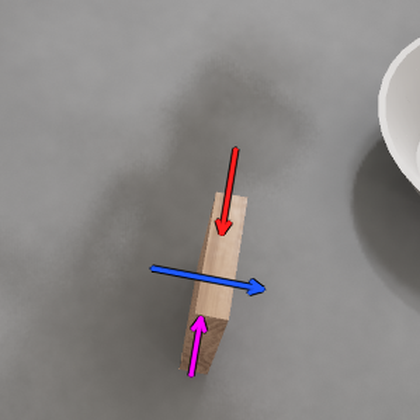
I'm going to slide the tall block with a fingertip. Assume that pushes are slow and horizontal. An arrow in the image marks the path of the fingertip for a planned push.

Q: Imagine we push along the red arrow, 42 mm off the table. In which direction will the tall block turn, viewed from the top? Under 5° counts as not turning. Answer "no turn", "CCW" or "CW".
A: no turn
